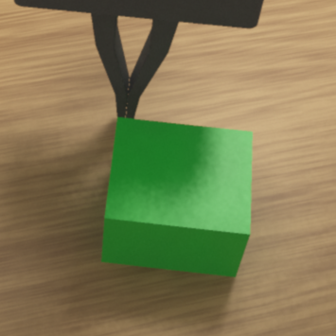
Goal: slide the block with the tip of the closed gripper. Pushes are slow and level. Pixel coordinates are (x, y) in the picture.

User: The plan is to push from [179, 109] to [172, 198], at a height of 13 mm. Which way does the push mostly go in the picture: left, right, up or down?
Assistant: down

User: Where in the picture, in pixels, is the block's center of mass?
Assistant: [176, 197]

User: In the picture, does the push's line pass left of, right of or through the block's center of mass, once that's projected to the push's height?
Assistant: Through it

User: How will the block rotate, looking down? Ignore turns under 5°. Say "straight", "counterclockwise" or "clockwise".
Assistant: straight
